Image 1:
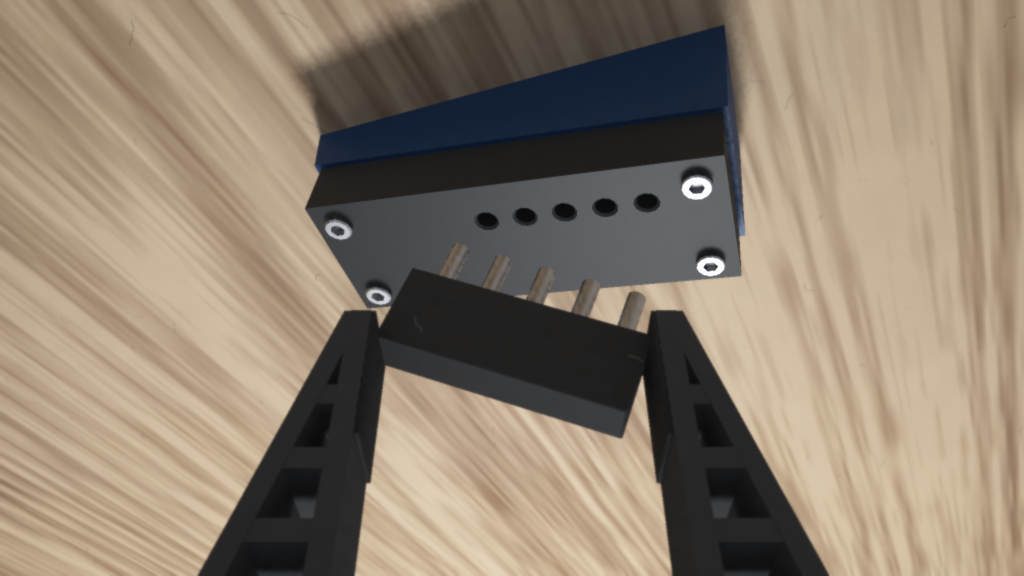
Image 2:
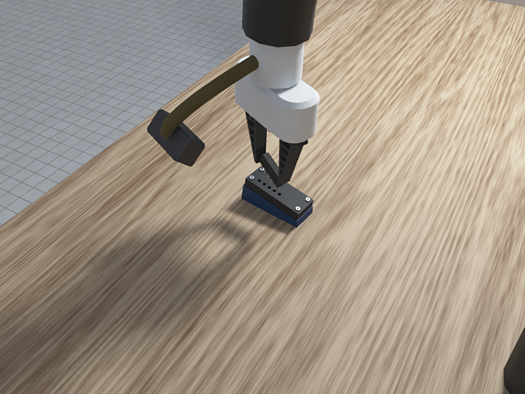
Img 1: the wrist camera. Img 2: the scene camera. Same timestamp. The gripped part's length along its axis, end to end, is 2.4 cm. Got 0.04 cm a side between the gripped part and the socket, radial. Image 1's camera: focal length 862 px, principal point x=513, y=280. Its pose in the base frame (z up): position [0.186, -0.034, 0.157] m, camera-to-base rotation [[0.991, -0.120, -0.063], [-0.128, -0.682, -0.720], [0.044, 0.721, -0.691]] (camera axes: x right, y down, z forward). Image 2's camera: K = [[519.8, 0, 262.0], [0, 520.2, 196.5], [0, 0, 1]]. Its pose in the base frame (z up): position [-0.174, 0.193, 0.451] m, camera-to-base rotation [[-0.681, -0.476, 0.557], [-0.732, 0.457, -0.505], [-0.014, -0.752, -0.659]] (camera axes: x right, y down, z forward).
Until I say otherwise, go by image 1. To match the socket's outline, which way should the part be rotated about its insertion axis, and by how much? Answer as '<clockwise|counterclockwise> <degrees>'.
counterclockwise 16.2

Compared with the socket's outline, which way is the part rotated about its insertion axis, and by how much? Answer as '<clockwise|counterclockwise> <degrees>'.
clockwise 16.2

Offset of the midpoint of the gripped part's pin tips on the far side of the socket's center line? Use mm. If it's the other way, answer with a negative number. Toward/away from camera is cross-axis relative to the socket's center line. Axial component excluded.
-5.8

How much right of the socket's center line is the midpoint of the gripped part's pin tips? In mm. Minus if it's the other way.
-1.6

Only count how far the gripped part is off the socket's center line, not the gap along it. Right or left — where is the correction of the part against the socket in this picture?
Right

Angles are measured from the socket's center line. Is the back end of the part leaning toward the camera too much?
No

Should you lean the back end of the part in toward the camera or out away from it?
toward
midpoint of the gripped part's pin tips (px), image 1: x=547, y=272
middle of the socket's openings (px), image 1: x=564, y=212
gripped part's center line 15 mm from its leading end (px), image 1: x=517, y=340
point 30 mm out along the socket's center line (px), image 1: x=547, y=334
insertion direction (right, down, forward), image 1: [0.13, -0.75, 0.65]
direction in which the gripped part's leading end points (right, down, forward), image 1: [0.34, -0.75, 0.57]
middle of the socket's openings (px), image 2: x=269, y=187
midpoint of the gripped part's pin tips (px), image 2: x=268, y=177
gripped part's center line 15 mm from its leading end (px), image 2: x=272, y=170
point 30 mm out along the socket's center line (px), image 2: x=272, y=170
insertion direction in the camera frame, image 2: [-0.13, 0.67, 0.73]
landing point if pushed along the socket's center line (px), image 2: x=266, y=189
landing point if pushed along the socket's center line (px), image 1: x=559, y=189
